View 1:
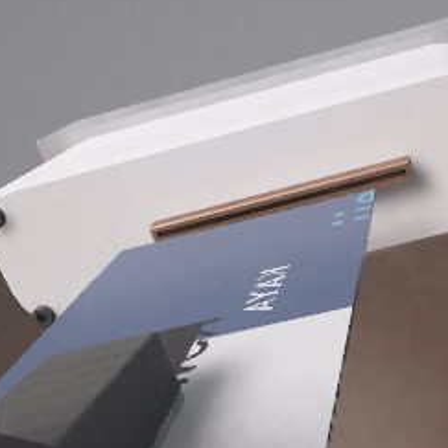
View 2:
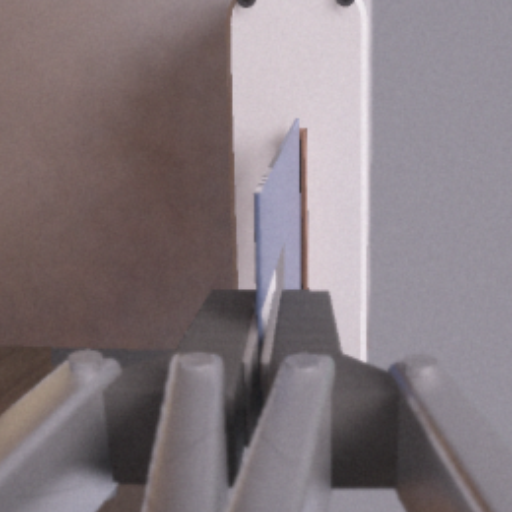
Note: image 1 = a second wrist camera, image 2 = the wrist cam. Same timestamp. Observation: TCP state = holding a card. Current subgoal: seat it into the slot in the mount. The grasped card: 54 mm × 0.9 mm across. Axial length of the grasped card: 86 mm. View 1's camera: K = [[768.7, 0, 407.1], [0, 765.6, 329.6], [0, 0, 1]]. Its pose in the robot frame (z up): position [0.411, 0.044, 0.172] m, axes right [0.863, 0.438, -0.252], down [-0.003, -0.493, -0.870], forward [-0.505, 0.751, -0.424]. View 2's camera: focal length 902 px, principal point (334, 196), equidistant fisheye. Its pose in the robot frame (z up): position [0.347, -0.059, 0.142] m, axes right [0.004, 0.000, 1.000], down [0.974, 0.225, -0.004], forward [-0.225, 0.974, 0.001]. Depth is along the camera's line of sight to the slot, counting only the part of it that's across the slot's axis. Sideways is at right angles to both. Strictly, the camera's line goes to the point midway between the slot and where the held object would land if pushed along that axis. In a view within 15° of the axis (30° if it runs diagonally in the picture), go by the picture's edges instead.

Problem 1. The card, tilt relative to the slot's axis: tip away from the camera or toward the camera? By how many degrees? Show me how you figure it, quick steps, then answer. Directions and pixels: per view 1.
Tip at (245, 222)
50 mm back along its center line: (172, 344)
If it were straight, that would be at (181, 331)
The difference has a component of 14.9 px away from the camera
At about 6.12 px/mm, that's 14.9 / 6.12 = 2.4 mm
Its rear end leans asin(2.4 / 50) = 3° that way, so its tip points toward the camera
Final answer: toward, 3 degrees

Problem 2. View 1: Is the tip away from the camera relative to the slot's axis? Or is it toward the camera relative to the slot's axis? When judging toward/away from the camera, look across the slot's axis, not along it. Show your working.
View 1: tip at (245, 222), slot at (279, 203)
View 2: tip at (298, 228), slot at (299, 242)
Let g be the gap along the axis, d the offset away from view 1's camera, and s the offset to the right in view 1
s ≈ -4.2 mm
In view 1 it looks 6.4 mm out along the axis: 0.32 g + 0.95 d + 0.04 s = 6.4
In view 2 it looks -3.2 mm out along the axis: 0.3 g - 0.59 d + 0.75 s = -3.2
Solving: g = 8.1 mm, d = 4.2 mm
Final answer: away

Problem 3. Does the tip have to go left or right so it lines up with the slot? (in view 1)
right
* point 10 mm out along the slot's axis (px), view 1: (272, 218)
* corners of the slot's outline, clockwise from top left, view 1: (160, 231), (399, 169), (401, 175), (162, 237)
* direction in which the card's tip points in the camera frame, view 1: [0.02, -0.47, 0.88]
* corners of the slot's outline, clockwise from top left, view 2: (295, 140), (300, 140), (303, 337), (298, 337)
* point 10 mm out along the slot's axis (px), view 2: (298, 254)
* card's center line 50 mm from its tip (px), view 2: (280, 293)
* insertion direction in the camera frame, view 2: [0.00, -0.25, 0.97]
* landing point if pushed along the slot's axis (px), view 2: (299, 219)
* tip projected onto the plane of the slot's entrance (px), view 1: (252, 210)

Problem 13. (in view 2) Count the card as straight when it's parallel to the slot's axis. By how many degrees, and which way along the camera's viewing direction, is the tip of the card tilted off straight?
2° away from the camera

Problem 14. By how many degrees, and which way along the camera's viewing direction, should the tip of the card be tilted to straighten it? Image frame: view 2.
2° toward the camera

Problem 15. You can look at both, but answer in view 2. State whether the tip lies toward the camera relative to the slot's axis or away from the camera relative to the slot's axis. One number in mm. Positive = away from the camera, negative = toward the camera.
-5.9

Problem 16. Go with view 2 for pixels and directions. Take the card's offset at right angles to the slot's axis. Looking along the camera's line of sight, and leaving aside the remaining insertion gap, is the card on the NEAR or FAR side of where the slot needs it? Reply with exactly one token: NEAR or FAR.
NEAR
